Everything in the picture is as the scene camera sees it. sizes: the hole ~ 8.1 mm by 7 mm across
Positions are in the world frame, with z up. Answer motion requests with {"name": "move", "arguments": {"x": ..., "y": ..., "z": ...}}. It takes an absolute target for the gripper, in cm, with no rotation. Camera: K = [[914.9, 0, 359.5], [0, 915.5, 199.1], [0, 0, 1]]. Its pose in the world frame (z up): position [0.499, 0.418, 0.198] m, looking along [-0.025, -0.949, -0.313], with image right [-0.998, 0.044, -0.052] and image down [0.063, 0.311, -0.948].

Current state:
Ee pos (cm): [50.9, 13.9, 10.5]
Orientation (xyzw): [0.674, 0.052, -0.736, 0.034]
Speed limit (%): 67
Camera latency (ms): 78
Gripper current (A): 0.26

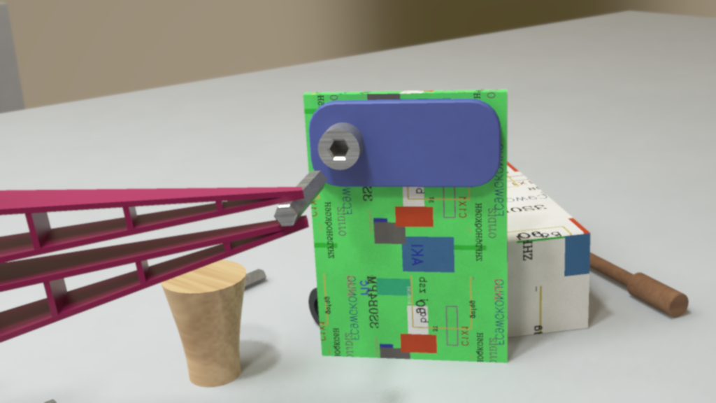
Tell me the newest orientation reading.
[0.674, 0.052, -0.736, 0.034]

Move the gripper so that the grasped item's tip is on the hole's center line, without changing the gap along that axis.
{"name": "move", "arguments": {"x": 51.0, "y": 13.9, "z": 10.5}}
